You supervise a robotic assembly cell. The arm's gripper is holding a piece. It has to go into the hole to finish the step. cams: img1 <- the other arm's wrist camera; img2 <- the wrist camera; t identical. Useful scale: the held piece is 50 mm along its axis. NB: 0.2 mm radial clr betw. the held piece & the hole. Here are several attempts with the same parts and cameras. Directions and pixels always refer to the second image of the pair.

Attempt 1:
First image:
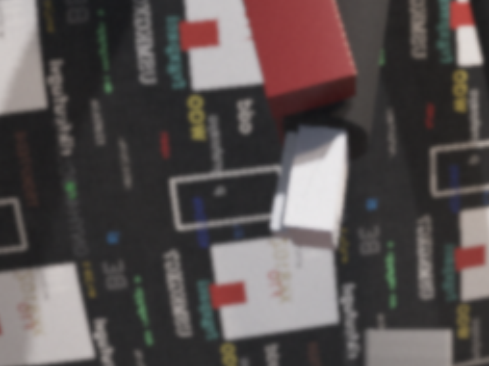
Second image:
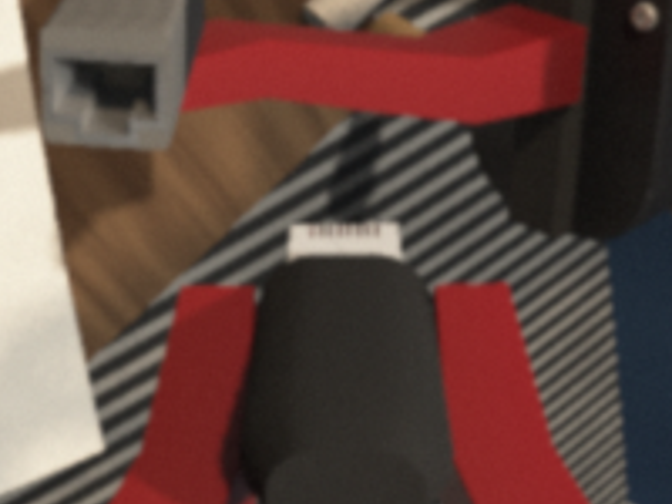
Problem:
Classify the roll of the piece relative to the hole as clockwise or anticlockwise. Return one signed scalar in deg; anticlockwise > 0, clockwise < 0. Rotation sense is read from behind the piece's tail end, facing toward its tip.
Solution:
3
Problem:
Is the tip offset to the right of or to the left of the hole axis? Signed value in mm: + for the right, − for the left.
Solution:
30
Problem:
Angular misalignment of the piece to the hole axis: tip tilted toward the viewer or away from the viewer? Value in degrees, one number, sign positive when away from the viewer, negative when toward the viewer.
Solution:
5
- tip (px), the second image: (344, 250)
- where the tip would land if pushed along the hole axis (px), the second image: (344, 209)

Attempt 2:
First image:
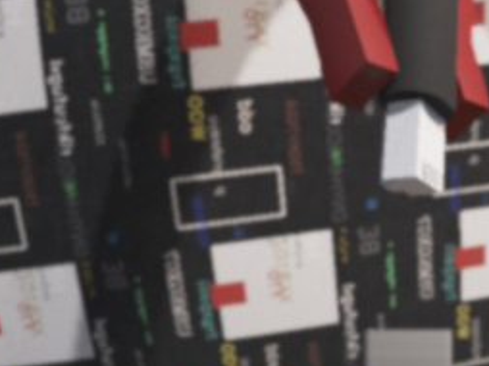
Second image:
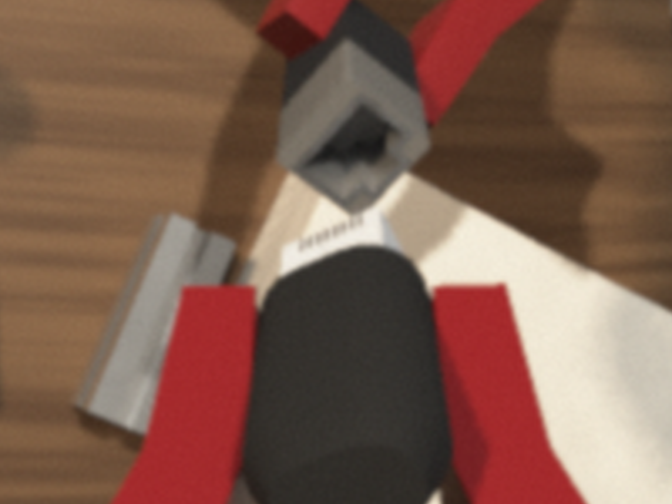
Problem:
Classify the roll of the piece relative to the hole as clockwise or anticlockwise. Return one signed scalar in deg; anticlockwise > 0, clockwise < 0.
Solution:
-25
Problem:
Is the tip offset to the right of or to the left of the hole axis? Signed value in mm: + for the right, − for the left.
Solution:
-1
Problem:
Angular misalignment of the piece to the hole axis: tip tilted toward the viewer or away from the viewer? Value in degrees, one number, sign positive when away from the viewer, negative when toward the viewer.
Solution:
4
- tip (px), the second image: (344, 249)
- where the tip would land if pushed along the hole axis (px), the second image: (342, 154)
